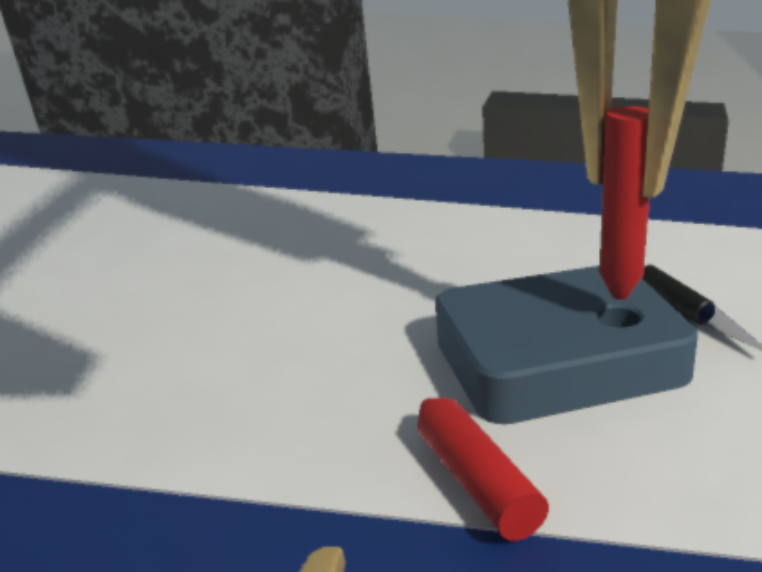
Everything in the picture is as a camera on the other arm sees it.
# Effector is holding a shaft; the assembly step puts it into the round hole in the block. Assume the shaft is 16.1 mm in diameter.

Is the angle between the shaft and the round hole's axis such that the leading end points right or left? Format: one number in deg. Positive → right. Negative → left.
0
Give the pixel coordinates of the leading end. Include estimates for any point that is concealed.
(619, 296)
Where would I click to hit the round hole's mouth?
(618, 315)
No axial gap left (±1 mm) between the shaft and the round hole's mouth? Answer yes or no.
no
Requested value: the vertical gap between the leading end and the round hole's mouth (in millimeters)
8 mm
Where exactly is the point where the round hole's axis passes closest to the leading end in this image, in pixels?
(619, 296)
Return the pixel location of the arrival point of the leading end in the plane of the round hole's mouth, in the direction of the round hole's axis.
(618, 315)
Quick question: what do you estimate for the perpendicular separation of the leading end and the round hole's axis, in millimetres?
0 mm
